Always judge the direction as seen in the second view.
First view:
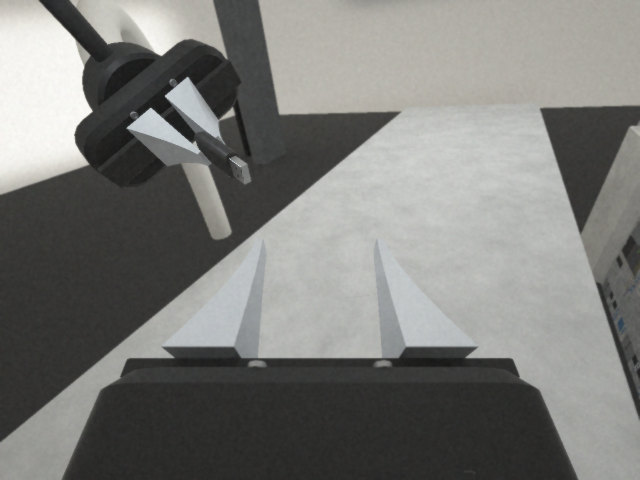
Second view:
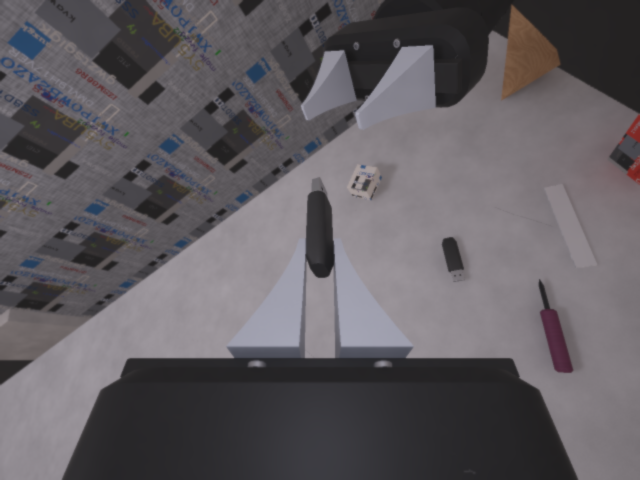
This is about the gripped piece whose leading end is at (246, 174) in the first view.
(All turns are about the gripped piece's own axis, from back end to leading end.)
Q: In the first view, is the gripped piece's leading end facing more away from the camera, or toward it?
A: Toward
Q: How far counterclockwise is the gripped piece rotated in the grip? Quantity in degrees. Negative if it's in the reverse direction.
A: 20
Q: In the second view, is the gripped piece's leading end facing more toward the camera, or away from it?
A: Away
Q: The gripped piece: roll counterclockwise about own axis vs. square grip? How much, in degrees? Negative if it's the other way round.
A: 20
